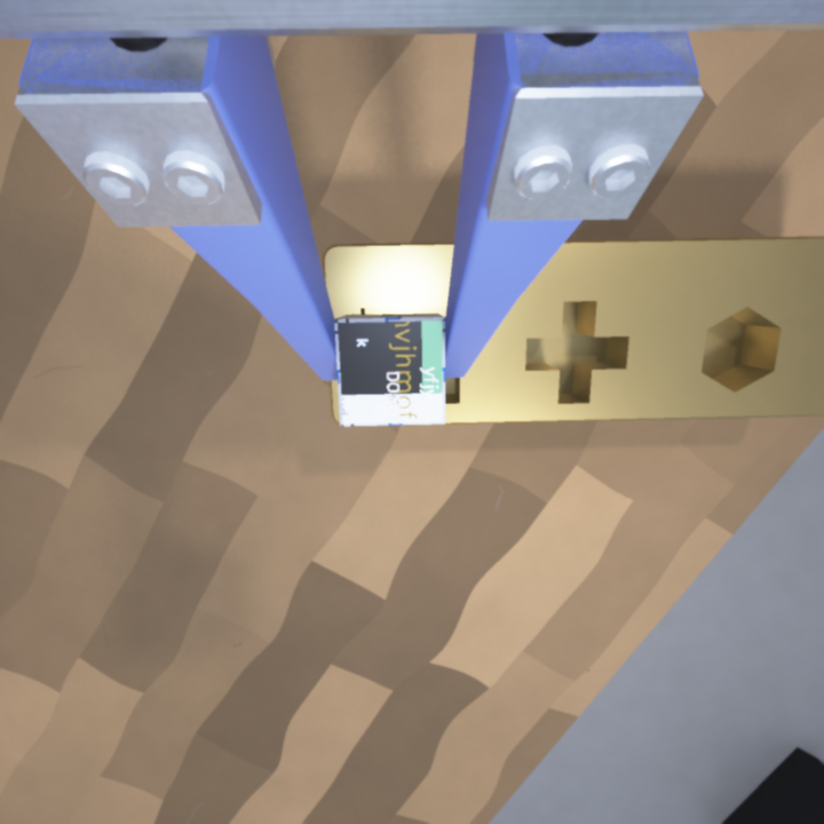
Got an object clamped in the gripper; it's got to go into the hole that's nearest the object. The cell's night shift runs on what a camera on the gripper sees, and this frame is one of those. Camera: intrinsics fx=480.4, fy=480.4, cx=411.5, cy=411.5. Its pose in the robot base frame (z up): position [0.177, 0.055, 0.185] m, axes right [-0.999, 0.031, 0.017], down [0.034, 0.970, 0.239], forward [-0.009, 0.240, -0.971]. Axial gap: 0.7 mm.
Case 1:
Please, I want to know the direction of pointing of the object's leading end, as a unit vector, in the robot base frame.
[0.00, 0.00, -1.00]
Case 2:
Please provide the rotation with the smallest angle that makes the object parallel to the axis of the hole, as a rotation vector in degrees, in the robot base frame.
[0, 0, 0]
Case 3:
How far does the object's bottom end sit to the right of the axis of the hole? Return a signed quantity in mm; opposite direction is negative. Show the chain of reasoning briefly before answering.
Leading end at (393, 358), hole at (411, 357)
Gap along the axis ≈ 0.7 mm
Pushed straight in, it lands at (393, 358)
Its miss has a component of 17.8 px left
Scale that way ≈ 3.34 px/mm
Offset = 17.8 / 3.34 = 5.3 mm
Answer: -5.3
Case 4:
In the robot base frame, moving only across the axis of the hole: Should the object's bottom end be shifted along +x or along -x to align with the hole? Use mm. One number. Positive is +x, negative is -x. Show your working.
Move right ≈ 5.3 mm, along [-1.00, 0.03, 0.00]
Move toward the bottom of the picture ≈ -0.4 mm, along [0.03, 1.00, 0.00]
x: 5.3 × -1.0 + -0.4 × 0.03 = -5.3 mm
Answer: -5.3
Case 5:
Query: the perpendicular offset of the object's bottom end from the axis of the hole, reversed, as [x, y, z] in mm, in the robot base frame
[-5.4, -0.2, 0.0]
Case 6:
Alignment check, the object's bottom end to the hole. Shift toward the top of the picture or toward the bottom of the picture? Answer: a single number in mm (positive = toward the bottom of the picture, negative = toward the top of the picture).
-0.4
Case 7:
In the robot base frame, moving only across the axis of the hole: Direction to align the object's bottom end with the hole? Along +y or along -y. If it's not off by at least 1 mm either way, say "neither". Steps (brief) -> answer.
Move right ≈ 5.3 mm, along [-1.00, 0.03, 0.00]
Move toward the bottom of the picture ≈ -0.4 mm, along [0.03, 1.00, 0.00]
y: 5.3 × 0.03 + -0.4 × 1.0 = -0.2 mm
Answer: neither
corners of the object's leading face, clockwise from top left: (350, 317), (434, 315), (435, 398), (354, 400)
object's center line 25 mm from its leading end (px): (391, 372)
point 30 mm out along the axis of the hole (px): (413, 373)
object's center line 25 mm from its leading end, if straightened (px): (391, 371)
